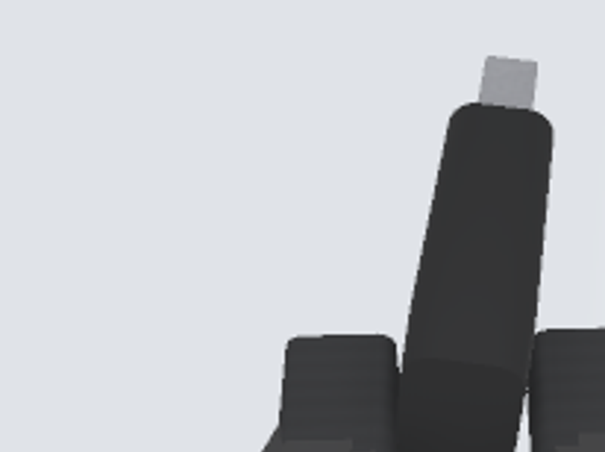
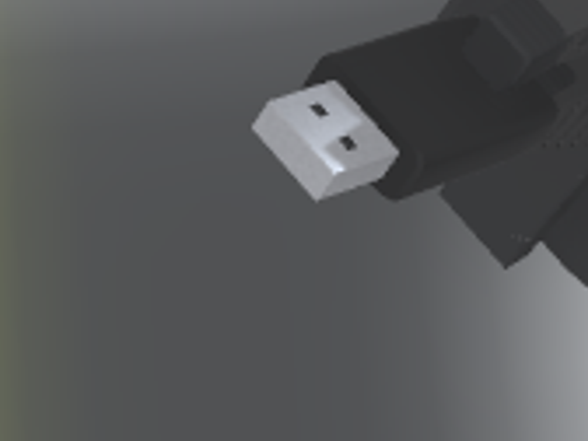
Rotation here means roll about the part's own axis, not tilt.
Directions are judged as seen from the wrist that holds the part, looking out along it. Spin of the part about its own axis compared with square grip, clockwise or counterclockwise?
Clockwise

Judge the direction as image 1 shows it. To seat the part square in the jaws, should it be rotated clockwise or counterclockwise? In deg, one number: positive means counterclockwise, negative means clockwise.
5.1

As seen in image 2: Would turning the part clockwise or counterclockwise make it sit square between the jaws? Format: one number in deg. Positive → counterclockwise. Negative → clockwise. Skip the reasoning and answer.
-5.1

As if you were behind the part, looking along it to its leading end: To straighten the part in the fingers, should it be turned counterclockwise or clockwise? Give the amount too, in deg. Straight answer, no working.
Counterclockwise, 5.1°
